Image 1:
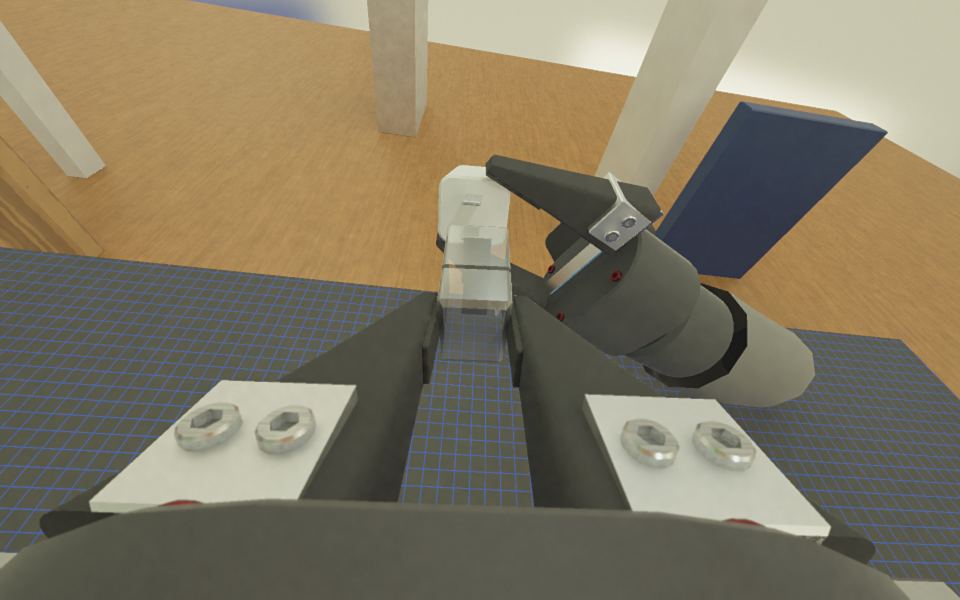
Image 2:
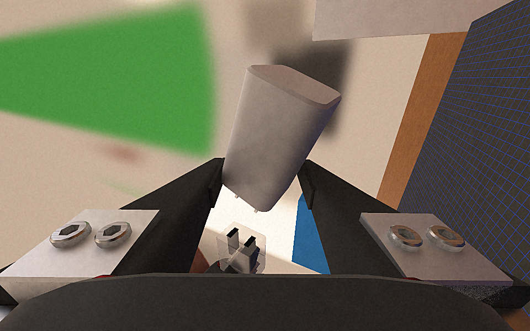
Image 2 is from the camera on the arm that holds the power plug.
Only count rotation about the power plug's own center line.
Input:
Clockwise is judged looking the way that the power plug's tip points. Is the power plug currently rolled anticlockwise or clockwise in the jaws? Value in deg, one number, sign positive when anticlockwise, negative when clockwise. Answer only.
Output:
-32.2
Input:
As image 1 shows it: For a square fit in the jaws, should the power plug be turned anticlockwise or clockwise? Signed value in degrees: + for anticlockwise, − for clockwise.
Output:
-32.2
